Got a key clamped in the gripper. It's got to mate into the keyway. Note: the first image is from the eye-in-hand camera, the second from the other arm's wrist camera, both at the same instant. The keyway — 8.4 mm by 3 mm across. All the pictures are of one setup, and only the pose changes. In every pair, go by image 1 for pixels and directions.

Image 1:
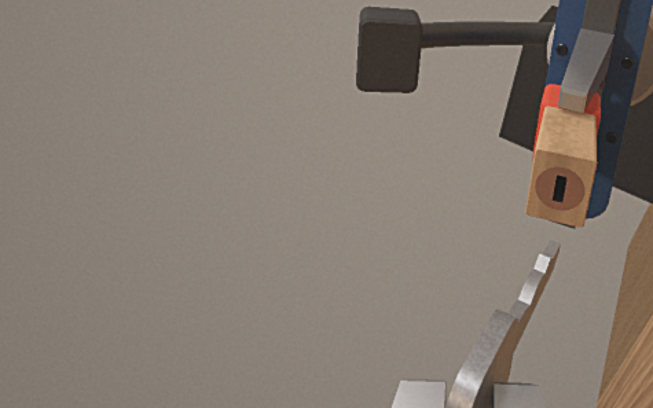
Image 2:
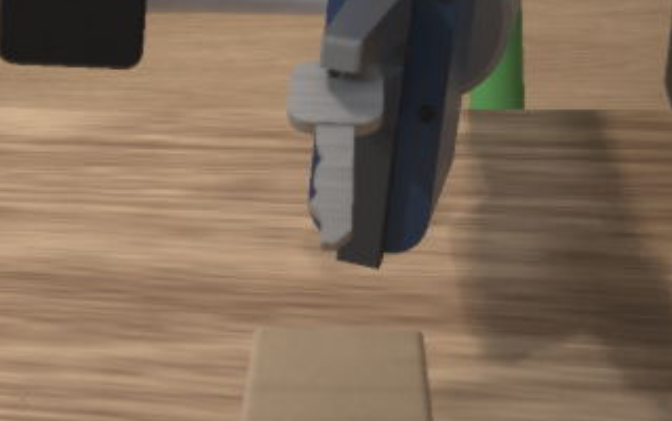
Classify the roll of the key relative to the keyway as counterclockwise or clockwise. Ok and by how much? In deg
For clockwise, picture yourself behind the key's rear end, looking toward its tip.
Counterclockwise, 0.2°

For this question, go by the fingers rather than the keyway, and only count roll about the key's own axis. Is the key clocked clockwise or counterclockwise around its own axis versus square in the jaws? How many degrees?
Clockwise, 4.8°

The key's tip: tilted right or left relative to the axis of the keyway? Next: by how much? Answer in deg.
Right, 13.3°

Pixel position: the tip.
[554, 245]

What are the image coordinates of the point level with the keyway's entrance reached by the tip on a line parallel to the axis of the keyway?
[561, 182]

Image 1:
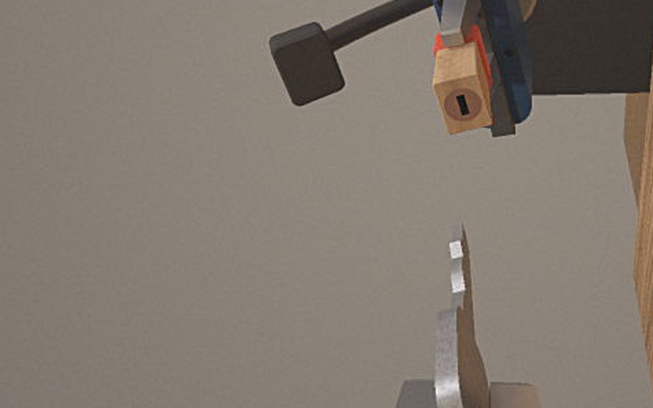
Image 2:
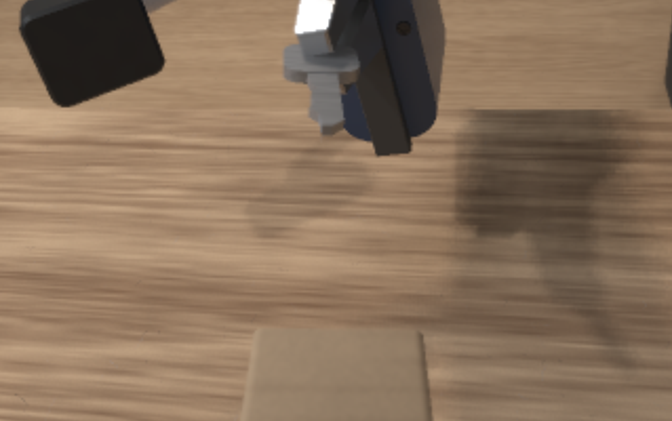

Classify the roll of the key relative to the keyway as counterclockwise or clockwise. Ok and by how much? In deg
Counterclockwise, 2.1°

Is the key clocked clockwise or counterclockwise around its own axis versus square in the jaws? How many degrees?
Counterclockwise, 18.1°

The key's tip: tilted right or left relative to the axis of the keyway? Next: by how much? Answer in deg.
Left, 2.1°

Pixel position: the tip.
[458, 228]

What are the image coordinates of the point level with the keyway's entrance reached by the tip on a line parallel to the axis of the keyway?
[460, 96]

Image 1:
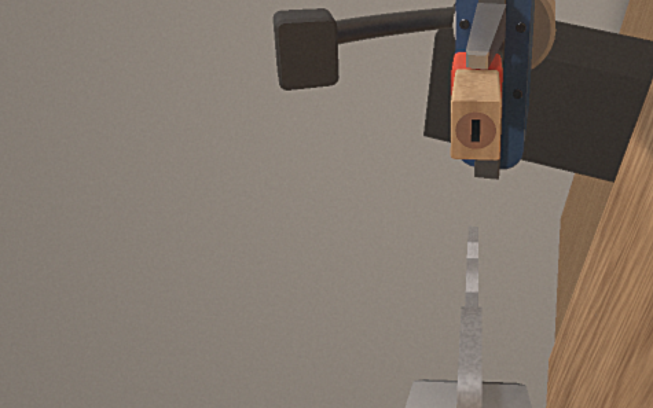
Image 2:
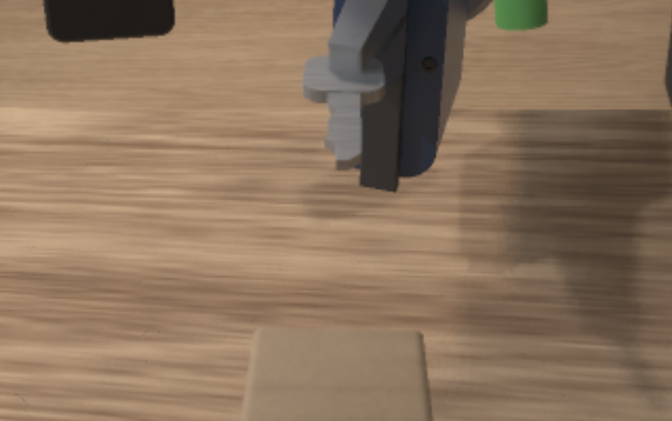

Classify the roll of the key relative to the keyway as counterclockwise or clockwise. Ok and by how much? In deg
0.0°

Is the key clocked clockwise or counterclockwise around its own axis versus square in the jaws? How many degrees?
0.0°

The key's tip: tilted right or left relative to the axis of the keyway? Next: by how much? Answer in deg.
0.0°

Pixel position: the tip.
[473, 230]

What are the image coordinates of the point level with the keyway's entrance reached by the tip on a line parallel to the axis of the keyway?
[475, 130]

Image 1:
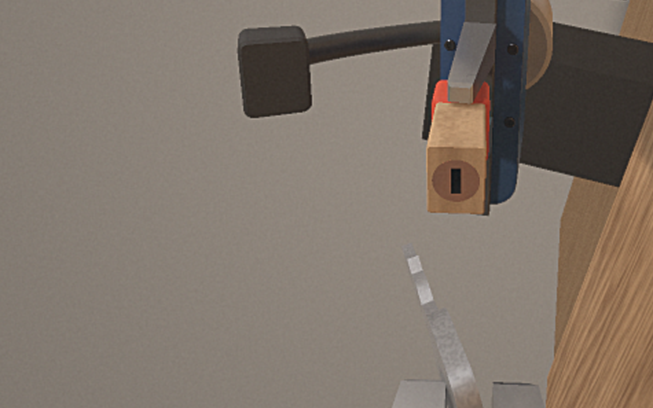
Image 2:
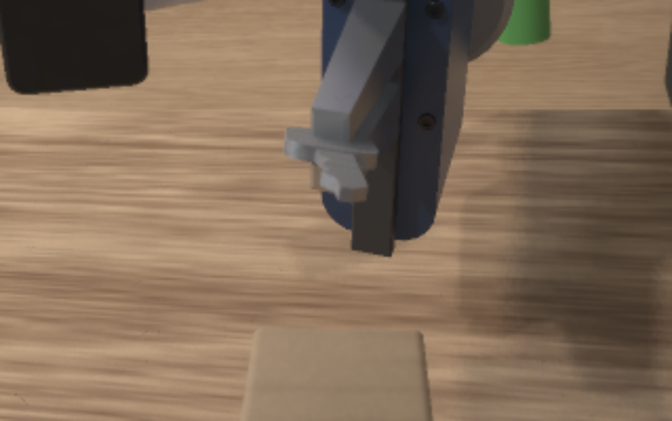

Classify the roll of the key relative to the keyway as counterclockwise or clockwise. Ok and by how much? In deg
Counterclockwise, 9.8°

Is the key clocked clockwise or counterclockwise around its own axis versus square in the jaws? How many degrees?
Counterclockwise, 10.8°

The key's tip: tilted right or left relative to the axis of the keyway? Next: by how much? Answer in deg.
Left, 19.4°

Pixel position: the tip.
[407, 248]

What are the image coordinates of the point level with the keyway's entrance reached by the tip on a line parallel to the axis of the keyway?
[421, 182]

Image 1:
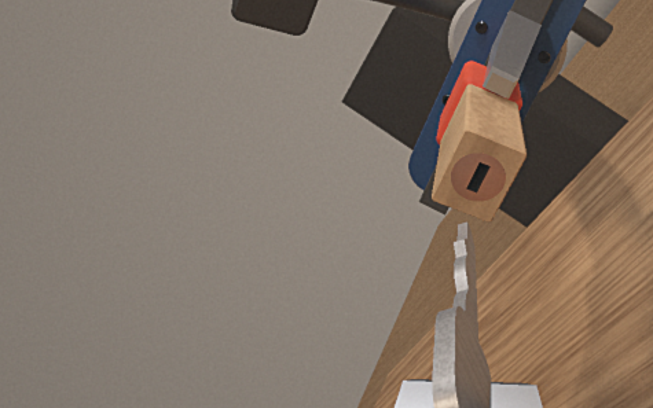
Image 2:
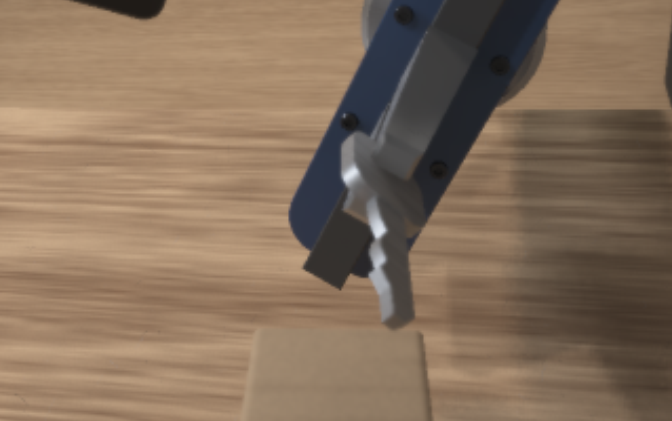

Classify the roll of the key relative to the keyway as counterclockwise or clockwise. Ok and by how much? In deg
Counterclockwise, 43.4°

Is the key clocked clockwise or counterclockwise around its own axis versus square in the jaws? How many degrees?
Counterclockwise, 20.6°

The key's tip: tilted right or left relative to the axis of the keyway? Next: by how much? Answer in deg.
Left, 2.4°

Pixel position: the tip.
[464, 227]

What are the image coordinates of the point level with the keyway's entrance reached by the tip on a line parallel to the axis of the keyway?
[465, 202]
